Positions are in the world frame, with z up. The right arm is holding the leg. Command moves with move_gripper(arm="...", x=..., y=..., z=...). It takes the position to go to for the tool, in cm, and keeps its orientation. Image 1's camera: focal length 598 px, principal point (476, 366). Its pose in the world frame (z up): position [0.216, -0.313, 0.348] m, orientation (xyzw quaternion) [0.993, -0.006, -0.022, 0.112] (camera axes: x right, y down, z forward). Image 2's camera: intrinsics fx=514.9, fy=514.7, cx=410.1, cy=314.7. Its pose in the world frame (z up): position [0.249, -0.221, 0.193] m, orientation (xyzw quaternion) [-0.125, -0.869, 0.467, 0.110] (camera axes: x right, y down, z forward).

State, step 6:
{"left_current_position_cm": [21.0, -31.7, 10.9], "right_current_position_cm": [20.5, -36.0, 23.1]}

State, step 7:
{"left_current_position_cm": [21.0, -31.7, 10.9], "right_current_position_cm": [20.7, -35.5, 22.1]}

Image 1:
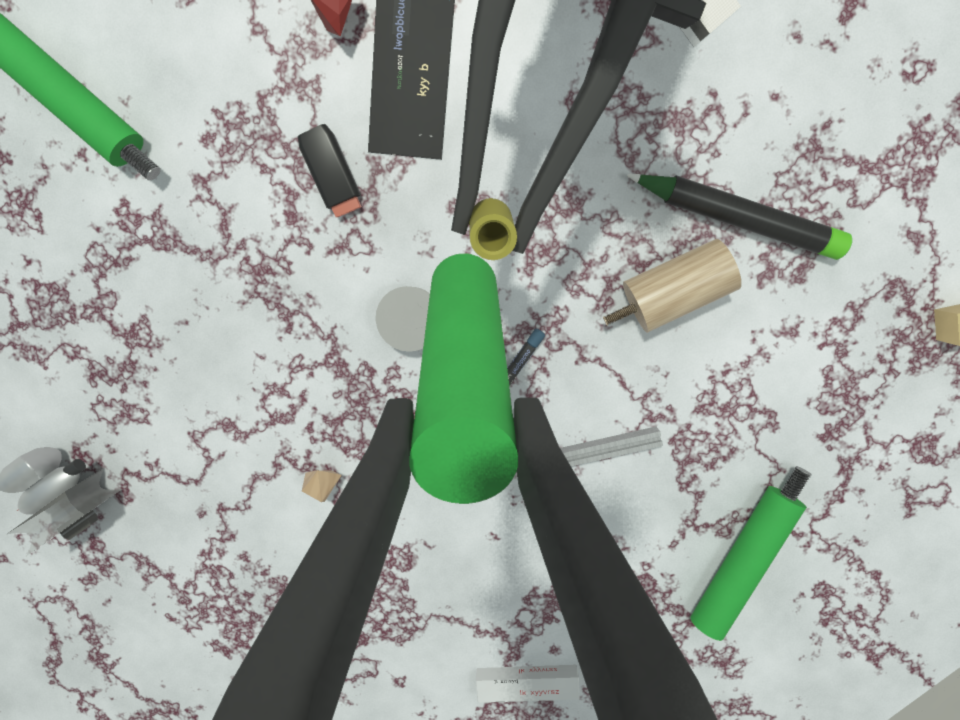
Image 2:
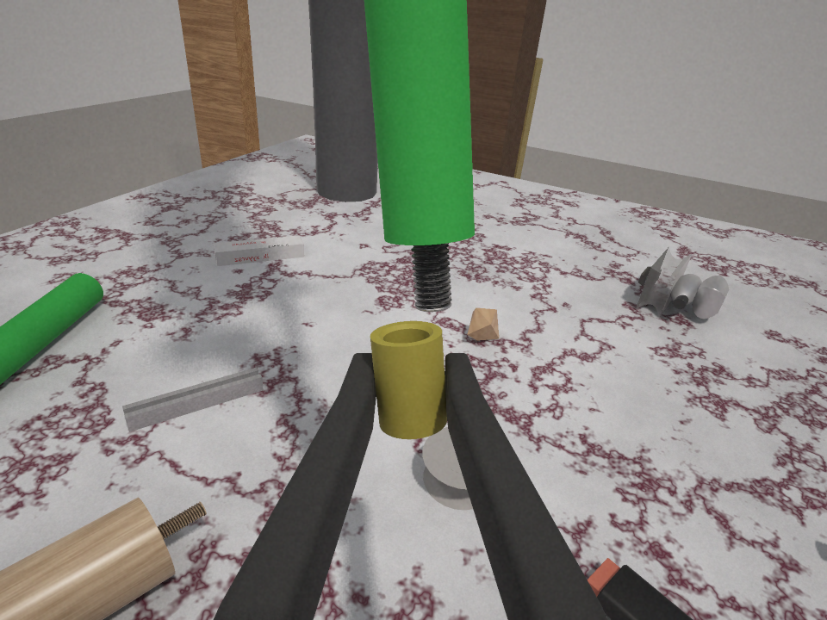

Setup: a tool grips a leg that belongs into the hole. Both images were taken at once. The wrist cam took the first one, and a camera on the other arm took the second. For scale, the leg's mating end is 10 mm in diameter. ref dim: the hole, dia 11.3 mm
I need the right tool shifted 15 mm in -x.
move_gripper(arm="right", x=19.2, y=-35.5, z=22.1)
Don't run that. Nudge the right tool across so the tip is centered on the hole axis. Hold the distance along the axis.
move_gripper(arm="right", x=21.8, y=-34.5, z=22.3)
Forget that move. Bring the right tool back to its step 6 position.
move_gripper(arm="right", x=20.5, y=-36.0, z=23.1)
